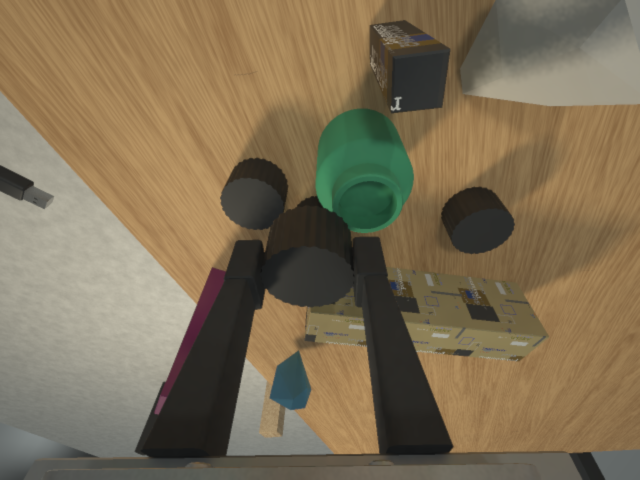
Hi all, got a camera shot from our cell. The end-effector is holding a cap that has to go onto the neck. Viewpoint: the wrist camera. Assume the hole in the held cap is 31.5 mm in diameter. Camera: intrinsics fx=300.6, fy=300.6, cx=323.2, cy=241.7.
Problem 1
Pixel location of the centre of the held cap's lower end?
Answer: (310, 238)
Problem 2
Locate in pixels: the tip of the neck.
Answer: (367, 206)
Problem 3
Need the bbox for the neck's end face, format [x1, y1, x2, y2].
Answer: [333, 176, 402, 232]
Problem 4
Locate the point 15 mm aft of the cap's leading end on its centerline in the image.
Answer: (308, 264)
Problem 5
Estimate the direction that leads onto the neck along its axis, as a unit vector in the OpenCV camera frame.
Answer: [0.02, -0.67, 0.74]
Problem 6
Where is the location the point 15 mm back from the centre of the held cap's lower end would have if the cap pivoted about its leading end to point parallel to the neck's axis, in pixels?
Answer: (308, 263)
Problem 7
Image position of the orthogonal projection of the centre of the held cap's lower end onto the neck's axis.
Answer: (369, 219)
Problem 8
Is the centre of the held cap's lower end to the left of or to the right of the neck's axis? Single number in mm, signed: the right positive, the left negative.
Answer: -25.2
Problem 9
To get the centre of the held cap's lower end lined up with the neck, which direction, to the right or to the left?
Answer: right
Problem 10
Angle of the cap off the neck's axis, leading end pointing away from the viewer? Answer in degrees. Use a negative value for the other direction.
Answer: -1
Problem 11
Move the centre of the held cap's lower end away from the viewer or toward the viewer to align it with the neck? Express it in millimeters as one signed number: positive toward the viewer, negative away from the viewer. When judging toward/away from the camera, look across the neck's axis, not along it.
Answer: 9.2
